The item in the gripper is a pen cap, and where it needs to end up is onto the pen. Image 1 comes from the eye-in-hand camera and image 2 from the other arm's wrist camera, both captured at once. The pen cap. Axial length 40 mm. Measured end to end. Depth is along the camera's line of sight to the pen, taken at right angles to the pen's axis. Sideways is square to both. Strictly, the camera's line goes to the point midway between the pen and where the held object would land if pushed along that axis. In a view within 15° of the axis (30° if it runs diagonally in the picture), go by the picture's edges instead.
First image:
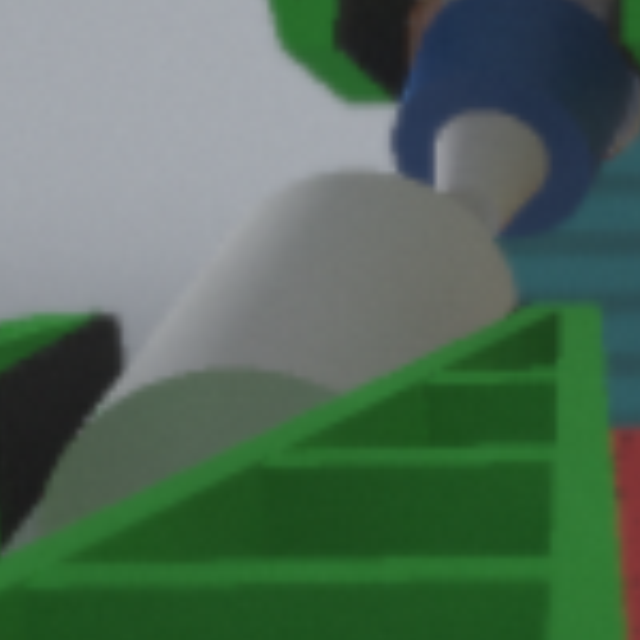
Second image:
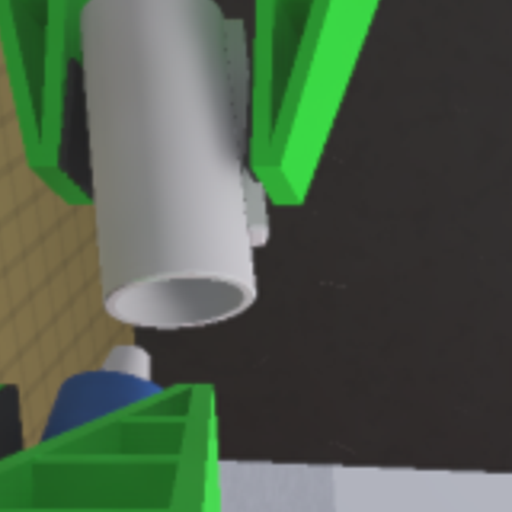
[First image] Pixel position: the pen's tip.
(467, 216)

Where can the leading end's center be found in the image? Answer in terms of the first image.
(365, 311)

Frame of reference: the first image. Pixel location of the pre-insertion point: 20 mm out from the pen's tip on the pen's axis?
(384, 410)

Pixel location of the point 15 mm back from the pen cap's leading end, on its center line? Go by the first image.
(326, 387)

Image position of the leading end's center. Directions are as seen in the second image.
(180, 302)

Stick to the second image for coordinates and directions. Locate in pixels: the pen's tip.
(129, 356)

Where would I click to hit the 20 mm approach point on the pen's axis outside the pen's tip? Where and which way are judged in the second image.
(160, 230)

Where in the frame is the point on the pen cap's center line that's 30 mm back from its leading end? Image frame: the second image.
(159, 87)

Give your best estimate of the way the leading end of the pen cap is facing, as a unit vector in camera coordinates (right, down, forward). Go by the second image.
[0.18, 0.94, -0.28]

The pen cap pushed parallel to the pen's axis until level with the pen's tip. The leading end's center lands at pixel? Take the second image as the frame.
(167, 360)

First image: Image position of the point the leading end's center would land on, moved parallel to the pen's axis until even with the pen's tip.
(403, 228)

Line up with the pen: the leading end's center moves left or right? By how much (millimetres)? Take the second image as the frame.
Left, 4.3 mm

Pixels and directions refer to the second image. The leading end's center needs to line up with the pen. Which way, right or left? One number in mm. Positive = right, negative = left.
-4.3

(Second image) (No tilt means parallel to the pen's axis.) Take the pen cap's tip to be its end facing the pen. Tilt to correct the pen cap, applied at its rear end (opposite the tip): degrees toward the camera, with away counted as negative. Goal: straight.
-14.4°

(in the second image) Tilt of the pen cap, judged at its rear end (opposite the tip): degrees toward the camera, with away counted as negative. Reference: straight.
14.4°

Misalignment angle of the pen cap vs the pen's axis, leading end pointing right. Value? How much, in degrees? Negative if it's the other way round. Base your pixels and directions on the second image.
16.7

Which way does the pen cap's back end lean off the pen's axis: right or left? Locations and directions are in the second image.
Left

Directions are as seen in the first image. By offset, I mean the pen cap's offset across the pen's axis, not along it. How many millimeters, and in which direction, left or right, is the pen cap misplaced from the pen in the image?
3.3 mm, left
